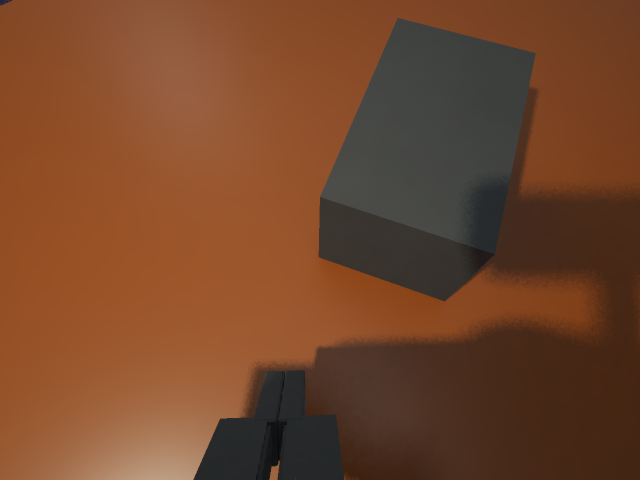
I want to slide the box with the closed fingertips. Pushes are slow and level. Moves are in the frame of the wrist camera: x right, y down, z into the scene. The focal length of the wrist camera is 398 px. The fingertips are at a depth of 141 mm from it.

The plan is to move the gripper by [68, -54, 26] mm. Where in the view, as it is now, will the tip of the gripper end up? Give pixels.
[452, 235]

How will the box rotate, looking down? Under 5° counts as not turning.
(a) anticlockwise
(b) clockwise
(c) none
a

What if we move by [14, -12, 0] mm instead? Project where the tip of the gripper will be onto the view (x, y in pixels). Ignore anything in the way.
[326, 355]

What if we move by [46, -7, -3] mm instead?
[419, 371]
